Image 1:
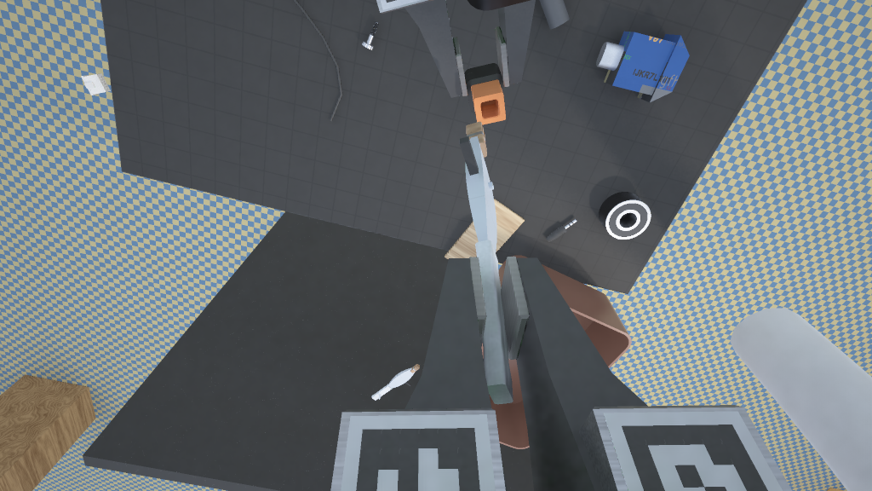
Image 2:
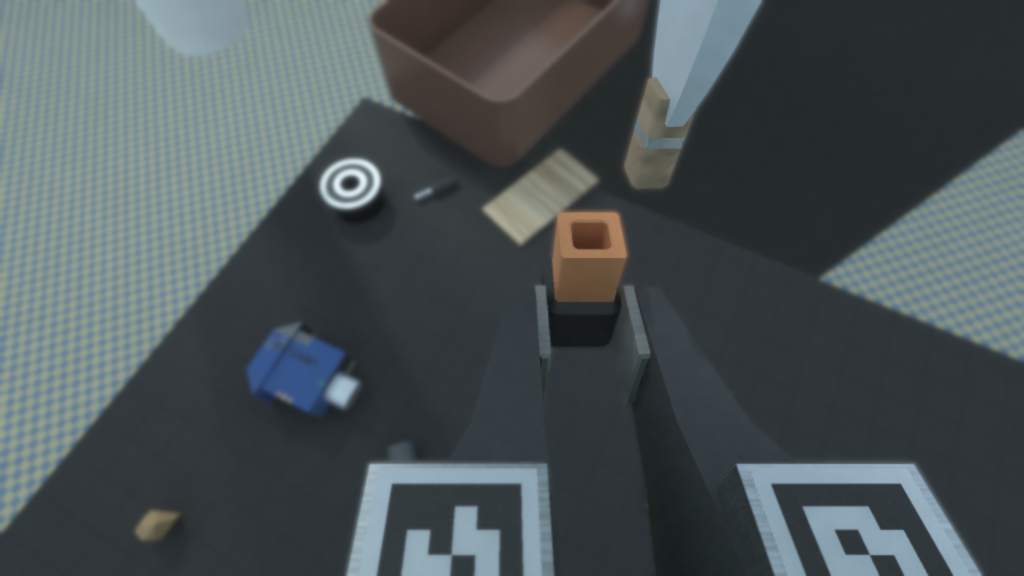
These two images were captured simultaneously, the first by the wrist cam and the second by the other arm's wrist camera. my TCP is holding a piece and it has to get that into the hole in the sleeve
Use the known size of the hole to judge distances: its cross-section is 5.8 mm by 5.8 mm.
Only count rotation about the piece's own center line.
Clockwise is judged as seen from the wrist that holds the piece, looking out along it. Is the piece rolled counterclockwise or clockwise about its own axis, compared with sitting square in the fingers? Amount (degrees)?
19 degrees counterclockwise
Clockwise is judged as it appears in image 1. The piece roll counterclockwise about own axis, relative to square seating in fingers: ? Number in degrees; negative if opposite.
19
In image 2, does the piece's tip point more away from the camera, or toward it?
Away
